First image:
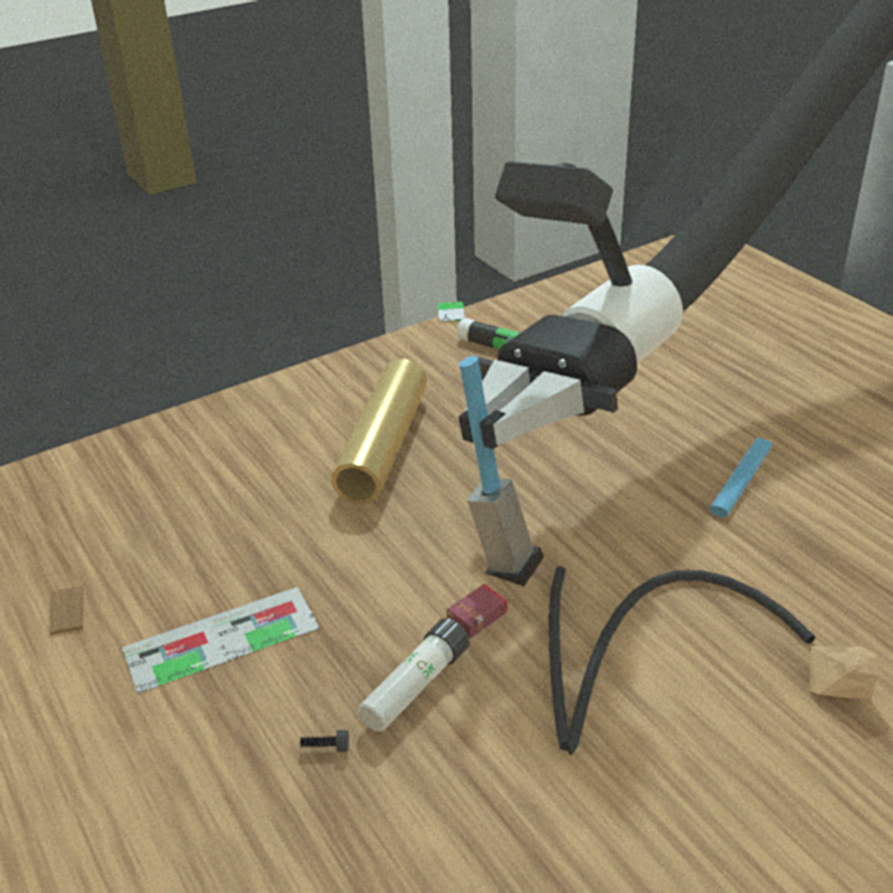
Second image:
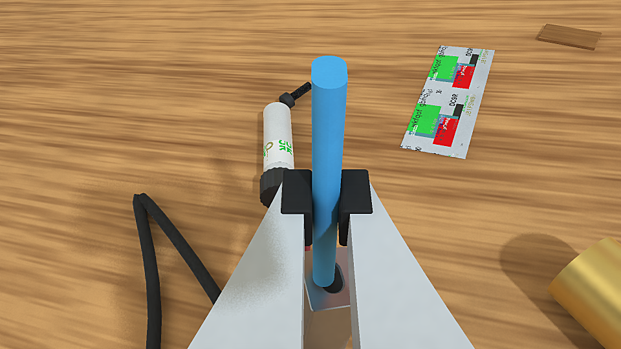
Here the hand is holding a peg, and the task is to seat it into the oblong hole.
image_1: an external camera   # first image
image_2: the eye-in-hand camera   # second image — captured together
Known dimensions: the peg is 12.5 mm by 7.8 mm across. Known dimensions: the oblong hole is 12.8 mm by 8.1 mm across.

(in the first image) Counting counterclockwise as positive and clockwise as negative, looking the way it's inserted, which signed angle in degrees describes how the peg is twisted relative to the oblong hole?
-12.5°
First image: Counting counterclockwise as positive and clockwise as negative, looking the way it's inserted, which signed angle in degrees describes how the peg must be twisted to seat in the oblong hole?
12.5°
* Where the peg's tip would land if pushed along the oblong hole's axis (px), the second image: (322, 274)
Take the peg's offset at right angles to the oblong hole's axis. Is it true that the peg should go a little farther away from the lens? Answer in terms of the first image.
Yes
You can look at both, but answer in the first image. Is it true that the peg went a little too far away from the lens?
No
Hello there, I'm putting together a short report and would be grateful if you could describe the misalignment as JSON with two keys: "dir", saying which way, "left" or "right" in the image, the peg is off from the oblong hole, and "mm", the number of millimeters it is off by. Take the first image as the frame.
{"dir": "right", "mm": 2}
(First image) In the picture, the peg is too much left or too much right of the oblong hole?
Too much right
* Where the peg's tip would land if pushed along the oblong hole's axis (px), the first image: (492, 490)
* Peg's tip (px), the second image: (323, 271)
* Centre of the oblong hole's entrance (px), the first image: (489, 489)
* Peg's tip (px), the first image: (491, 487)
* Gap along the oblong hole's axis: 2 mm
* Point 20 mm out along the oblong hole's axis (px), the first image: (480, 461)
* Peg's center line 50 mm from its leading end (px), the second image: (326, 181)
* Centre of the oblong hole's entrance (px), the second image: (330, 276)
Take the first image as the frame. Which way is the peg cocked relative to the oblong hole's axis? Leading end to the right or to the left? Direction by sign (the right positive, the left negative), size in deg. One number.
-6.3
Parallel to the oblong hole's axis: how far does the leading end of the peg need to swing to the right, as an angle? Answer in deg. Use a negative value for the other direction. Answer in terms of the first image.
6.3
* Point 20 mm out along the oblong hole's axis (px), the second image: (339, 245)
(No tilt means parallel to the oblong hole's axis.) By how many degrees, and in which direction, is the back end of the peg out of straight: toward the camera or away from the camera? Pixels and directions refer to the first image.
4.0°, toward the camera
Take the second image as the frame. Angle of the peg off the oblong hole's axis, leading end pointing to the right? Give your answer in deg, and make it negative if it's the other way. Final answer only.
6.4
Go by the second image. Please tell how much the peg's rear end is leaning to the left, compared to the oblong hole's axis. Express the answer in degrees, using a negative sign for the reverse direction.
6.4
